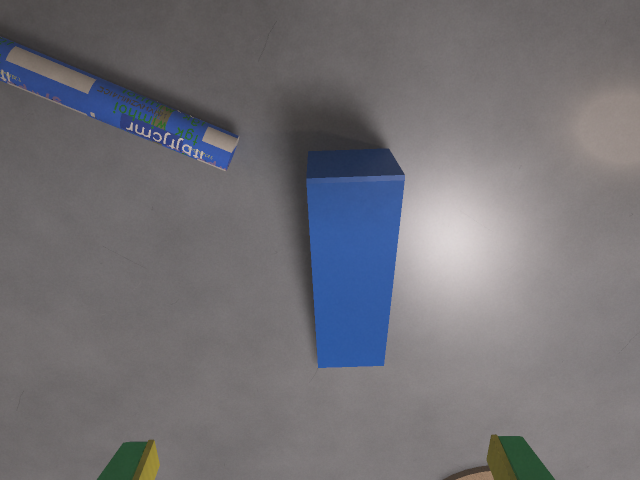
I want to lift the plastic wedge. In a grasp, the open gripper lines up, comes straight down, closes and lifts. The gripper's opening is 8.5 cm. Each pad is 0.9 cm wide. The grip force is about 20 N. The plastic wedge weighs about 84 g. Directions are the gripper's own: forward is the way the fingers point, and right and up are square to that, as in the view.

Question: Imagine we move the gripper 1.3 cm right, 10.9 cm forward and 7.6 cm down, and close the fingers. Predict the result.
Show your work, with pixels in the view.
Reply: Open fingertips: (267, 386) and (425, 383)
Their height above the table: 0.7 cm
Way in: clear.
Between the pads: nothing. They close 1.7 cm to the side of it.
Answer: The fingers miss it, and close on air.
